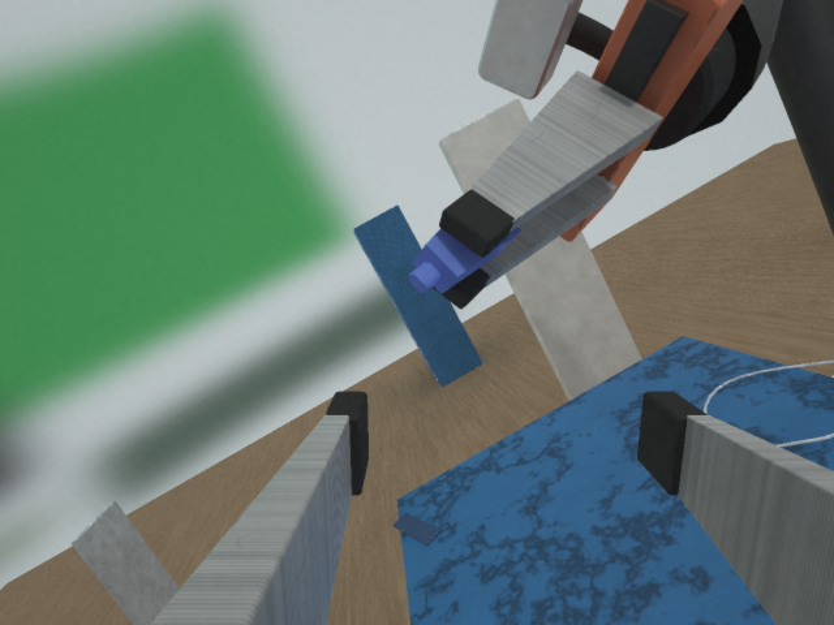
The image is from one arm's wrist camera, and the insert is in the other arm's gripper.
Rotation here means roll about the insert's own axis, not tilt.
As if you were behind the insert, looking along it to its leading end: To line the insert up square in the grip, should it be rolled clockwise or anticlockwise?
clockwise
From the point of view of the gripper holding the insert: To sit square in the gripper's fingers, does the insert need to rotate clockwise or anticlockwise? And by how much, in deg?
15° clockwise
